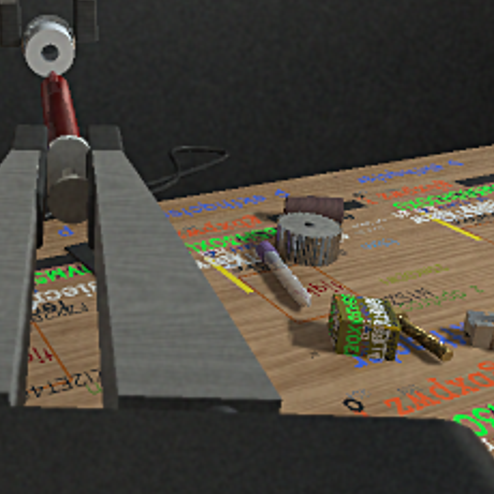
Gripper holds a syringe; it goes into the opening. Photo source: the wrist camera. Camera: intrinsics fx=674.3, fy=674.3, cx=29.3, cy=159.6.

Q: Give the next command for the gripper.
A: Shift the syringe 1.4 mm up in the image. Then slide it straight in.
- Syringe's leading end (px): [52, 75]
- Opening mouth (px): [49, 53]
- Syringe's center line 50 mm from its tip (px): [59, 119]
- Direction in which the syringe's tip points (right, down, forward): [-0.01, -0.38, 0.92]
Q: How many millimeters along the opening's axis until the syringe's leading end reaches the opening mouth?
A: Hard to tell from nearly end-on: roughly 8 to 37 mm. A side view would help.
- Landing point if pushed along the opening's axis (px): [49, 56]
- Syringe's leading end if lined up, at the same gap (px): [53, 71]
